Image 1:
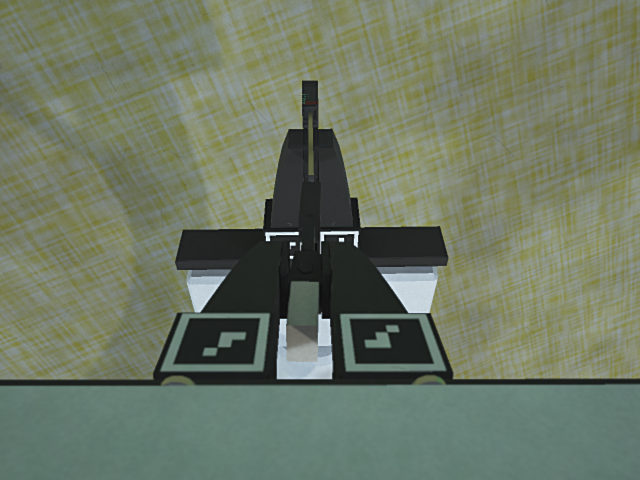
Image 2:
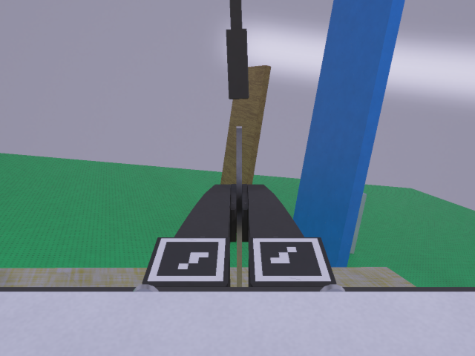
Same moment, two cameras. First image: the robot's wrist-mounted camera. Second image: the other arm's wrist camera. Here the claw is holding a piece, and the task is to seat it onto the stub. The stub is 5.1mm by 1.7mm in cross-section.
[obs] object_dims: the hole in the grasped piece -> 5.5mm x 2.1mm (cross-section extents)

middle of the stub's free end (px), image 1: [311, 182]
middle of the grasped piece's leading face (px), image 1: [311, 194]
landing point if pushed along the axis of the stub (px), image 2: [239, 127]
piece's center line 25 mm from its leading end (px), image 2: [236, 9]
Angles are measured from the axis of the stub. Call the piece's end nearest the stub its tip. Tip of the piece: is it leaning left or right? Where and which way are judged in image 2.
Right.
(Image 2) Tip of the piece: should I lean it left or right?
Left.
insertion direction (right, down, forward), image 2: [0.00, 0.98, 0.21]
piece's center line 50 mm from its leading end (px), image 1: [304, 303]
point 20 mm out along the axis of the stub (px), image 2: [239, 59]
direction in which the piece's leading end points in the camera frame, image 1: [0.01, -0.56, 0.83]
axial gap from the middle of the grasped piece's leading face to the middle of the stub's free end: 0.86 cm
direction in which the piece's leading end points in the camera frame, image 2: [0.04, 0.97, 0.24]
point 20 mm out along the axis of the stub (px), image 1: [311, 213]
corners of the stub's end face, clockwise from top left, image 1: [308, 174], [313, 174], [313, 189], [308, 189]
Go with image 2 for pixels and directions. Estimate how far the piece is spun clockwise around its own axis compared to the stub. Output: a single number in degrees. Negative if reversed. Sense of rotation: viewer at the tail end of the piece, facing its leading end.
1
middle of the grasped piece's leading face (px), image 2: [239, 98]
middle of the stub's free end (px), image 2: [239, 127]
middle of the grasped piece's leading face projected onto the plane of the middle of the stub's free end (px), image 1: [311, 182]
